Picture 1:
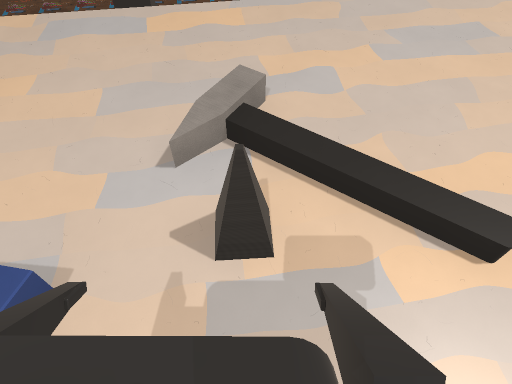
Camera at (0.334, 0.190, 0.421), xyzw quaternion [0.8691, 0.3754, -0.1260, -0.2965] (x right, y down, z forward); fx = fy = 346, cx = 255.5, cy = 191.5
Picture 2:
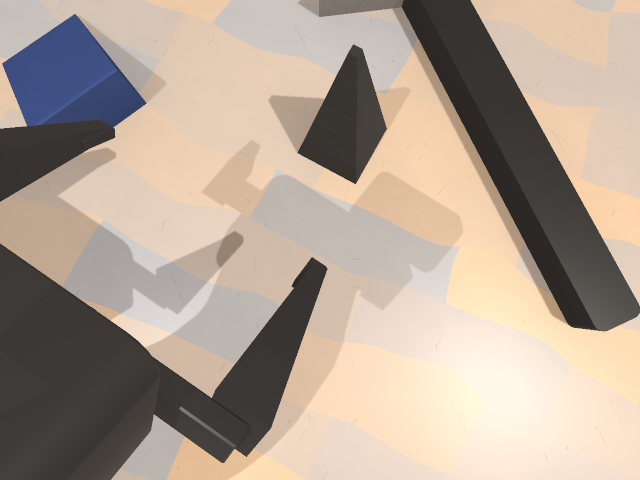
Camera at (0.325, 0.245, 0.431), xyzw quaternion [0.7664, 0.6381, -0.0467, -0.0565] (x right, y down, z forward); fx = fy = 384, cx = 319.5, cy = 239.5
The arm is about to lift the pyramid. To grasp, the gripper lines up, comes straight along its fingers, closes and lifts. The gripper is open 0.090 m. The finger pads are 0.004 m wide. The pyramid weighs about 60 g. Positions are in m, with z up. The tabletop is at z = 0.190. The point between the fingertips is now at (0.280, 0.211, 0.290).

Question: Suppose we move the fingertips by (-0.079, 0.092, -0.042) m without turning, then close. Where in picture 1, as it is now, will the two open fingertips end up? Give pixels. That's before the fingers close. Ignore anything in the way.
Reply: (178, 145) and (306, 146)

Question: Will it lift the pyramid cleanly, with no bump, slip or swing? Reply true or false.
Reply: true

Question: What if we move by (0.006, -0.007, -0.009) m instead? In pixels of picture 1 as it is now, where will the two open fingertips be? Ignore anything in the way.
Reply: (86, 316) and (311, 317)

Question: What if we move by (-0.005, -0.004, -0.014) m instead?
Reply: (86, 297) and (296, 297)
